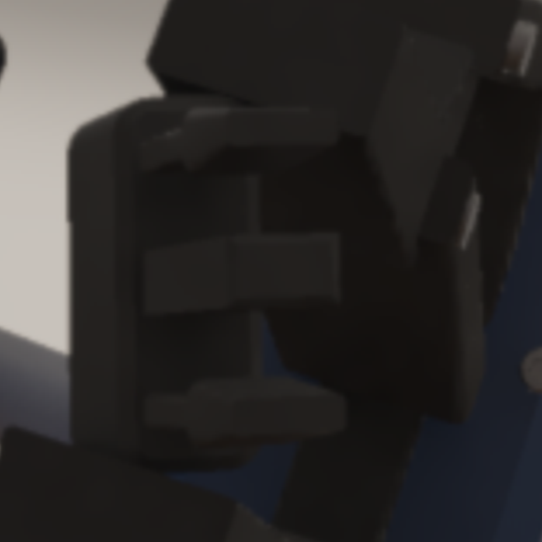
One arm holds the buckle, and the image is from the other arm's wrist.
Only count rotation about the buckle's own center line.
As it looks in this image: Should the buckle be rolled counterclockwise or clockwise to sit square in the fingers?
clockwise

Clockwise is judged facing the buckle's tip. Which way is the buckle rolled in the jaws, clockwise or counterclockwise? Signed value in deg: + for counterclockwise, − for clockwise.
22
